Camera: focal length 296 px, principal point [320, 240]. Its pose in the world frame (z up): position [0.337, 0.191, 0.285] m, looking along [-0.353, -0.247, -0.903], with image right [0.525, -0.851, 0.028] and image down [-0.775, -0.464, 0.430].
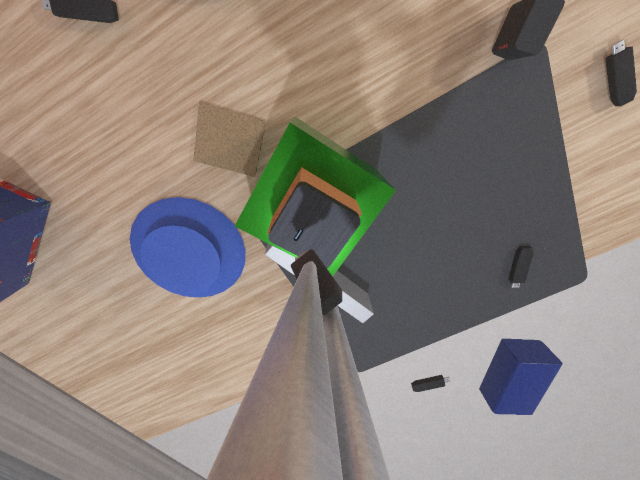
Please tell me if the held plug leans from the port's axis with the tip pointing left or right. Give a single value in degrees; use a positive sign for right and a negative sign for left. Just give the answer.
-15
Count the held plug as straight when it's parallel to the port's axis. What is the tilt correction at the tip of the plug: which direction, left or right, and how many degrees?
Right, 15°
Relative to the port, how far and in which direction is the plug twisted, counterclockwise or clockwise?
It's twisted 26° clockwise.
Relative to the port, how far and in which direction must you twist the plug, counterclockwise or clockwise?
Twist it 26° counterclockwise.
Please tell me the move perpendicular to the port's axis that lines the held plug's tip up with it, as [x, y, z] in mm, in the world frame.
[2.3, 3.9, 0.0]
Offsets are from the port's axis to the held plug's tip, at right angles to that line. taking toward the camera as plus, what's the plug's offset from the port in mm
-3.8 mm
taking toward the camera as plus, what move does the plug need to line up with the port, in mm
+3.8 mm
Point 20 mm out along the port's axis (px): [296, 251]
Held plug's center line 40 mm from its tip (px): [324, 295]
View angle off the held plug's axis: 28°
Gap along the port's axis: 17.8 mm
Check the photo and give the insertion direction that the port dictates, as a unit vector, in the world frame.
[0.00, 0.00, -1.00]
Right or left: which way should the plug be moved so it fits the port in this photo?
left
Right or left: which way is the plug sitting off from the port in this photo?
right
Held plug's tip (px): [301, 255]
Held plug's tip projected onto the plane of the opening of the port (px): [302, 241]
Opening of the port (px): [298, 235]
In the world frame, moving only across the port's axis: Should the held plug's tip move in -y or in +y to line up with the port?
+y
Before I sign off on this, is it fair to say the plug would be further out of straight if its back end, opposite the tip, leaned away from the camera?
No
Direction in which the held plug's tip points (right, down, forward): [-0.29, -0.36, 0.89]
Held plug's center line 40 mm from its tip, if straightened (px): [298, 302]
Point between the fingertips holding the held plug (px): [317, 275]
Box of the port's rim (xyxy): [293, 228, 303, 241]
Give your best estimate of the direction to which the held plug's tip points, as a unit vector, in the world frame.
[-0.19, 0.19, -0.96]
